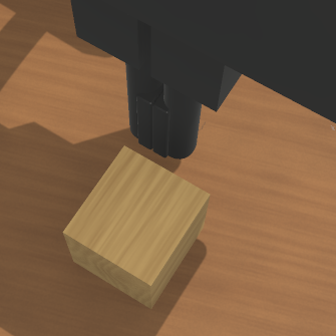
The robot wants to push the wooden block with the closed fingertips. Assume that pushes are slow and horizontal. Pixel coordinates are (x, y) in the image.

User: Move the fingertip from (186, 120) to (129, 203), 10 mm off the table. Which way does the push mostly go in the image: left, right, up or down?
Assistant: down

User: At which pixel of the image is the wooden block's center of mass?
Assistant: (138, 229)

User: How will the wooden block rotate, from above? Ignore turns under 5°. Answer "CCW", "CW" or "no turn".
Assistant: CCW
